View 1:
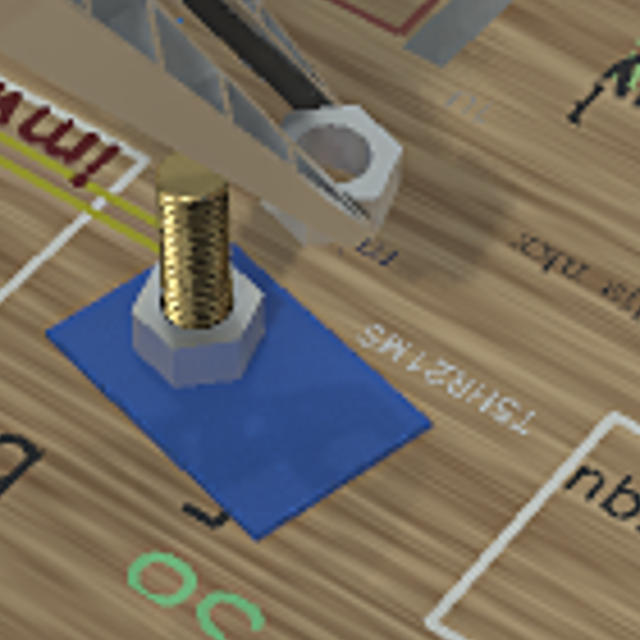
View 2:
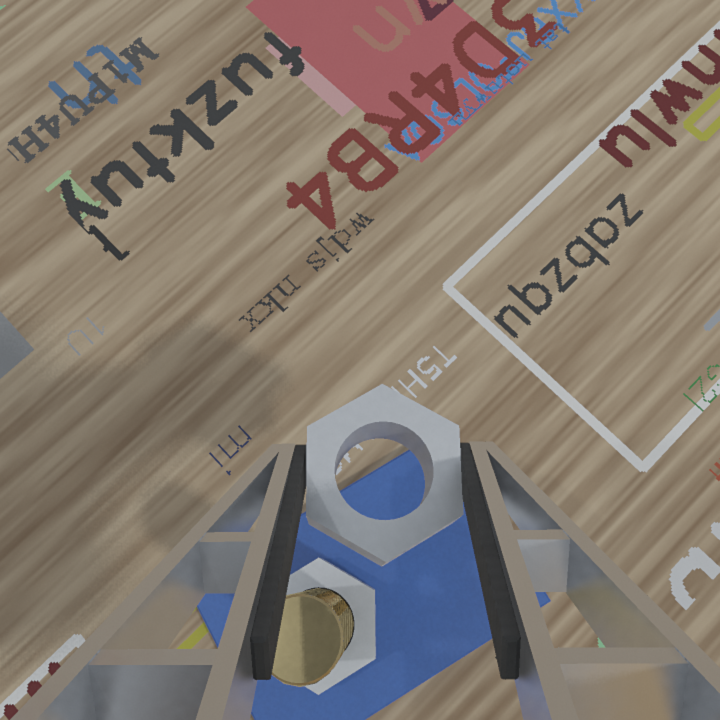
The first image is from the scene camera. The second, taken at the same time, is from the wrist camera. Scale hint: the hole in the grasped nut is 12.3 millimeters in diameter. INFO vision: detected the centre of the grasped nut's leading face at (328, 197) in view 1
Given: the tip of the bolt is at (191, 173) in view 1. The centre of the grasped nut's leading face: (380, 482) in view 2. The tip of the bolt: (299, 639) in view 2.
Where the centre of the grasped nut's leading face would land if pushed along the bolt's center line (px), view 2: (380, 484)
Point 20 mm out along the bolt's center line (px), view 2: (280, 653)
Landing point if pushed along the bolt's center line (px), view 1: (328, 206)
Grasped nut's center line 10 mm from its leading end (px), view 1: (332, 154)
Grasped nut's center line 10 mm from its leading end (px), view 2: (384, 470)

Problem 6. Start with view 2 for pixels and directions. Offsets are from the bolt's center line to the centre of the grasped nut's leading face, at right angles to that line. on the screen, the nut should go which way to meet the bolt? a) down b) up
a

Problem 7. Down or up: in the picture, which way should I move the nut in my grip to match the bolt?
down
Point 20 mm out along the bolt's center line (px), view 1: (188, 83)
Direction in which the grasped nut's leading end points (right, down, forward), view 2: [-0.03, 0.31, 0.95]
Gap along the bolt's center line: 2.3 mm

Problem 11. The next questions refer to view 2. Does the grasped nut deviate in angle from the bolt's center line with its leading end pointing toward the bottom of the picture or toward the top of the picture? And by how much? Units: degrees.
2.5 degrees down

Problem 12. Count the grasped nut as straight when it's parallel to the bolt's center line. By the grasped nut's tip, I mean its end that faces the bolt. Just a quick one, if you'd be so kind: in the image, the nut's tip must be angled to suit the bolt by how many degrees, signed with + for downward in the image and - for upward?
-2.5°

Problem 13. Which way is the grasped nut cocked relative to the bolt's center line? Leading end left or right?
Left

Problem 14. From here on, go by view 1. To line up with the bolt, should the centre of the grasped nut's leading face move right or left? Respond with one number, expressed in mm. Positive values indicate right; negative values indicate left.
-21.6

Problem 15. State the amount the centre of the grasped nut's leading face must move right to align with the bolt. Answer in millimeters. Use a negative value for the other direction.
-21.6
